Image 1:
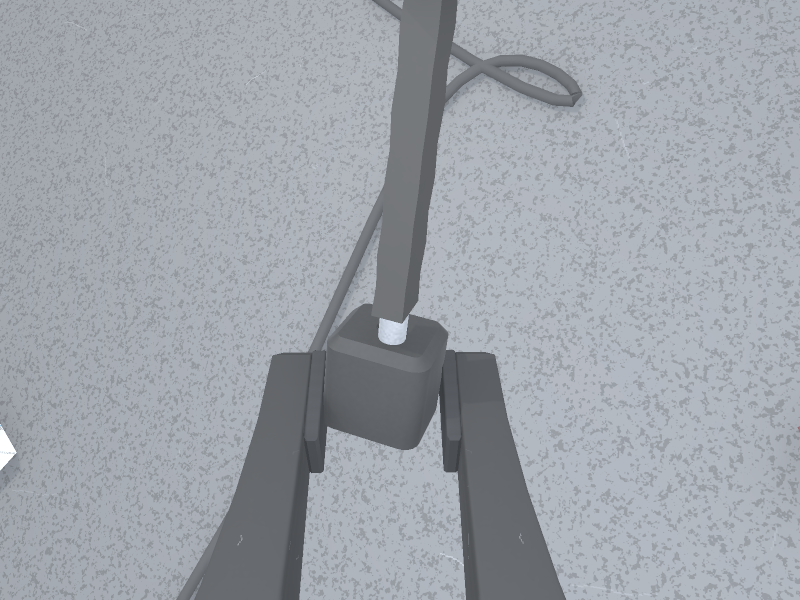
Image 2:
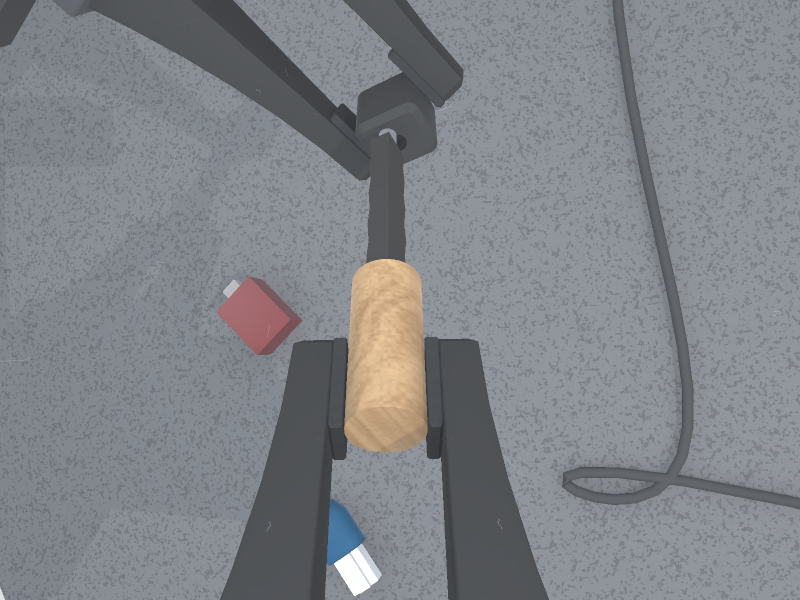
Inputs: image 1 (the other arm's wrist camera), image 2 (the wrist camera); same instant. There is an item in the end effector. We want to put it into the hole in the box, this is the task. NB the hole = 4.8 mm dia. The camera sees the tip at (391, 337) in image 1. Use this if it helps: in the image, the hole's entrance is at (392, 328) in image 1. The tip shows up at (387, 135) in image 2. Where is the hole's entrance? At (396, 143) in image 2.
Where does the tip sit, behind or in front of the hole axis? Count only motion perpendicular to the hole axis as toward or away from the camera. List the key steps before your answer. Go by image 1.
Image 1: tip at (391, 337), hole at (392, 328)
Image 2: tip at (387, 135), hole at (396, 143)
Let g be the gap along the axis, d the offset away from image 1's camera, and s the offset to the right in image 1
s ≈ 0.0 mm
In image 1 it looks -1.4 mm out along the axis: 0.86 g + 0.52 d = -1.4
In image 2 it looks -2.1 mm across the axis (right is positive): 0.68 d - 0.73 s = -2.1
Solving: g = 0.2 mm, d = -3.1 mm
Answer: In front
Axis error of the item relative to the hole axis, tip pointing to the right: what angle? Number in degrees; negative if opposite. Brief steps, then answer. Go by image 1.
Tip at (391, 337)
30 mm back along its center line: (415, 139)
If it were straight, that would be at (415, 139)
The difference has a component of 0.0 px to the left
At about 7.82 px/mm, that's 0.0 / 7.82 = 0.0 mm
Its tail end leans asin(0.0 / 30) = 0° that way
Answer: 0
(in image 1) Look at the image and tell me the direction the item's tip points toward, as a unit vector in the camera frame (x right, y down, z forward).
[-0.11, 0.87, 0.48]
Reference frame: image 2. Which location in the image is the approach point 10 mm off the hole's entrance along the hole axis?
(396, 168)
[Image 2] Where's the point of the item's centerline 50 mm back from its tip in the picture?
(386, 290)
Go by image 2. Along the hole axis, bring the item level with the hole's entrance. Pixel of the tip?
(387, 135)
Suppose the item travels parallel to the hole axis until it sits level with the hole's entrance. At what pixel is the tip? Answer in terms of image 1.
(391, 338)
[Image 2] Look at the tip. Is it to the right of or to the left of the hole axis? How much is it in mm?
Left, 2.1 mm
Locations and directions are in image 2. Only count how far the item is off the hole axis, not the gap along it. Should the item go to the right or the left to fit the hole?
It should go to the right.
